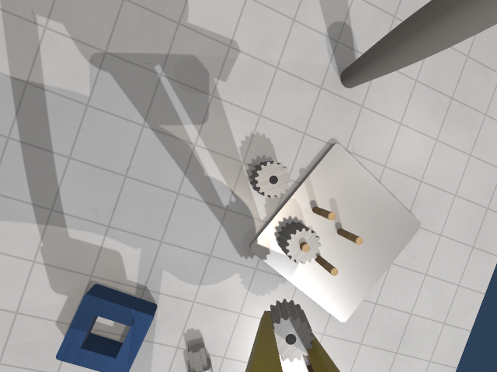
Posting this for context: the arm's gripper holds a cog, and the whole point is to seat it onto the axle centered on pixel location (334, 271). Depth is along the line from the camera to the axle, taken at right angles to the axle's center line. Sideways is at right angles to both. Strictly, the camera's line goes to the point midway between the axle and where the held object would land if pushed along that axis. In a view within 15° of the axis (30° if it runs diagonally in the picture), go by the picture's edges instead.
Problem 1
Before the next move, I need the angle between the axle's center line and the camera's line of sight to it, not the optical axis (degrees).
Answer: 34.8
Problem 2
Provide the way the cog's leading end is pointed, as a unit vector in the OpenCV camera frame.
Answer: [0.00, 0.00, 1.00]
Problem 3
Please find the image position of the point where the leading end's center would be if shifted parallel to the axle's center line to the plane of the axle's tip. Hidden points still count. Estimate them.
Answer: (280, 310)
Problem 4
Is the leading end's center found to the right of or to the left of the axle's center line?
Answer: left
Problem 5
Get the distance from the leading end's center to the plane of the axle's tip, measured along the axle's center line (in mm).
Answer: 9.9
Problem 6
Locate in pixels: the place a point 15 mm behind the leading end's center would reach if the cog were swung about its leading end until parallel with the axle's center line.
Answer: (293, 334)
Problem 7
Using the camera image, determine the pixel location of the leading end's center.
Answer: (285, 318)
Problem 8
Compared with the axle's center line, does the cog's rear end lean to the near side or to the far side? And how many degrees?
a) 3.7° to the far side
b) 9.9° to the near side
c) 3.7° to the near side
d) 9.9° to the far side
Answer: b
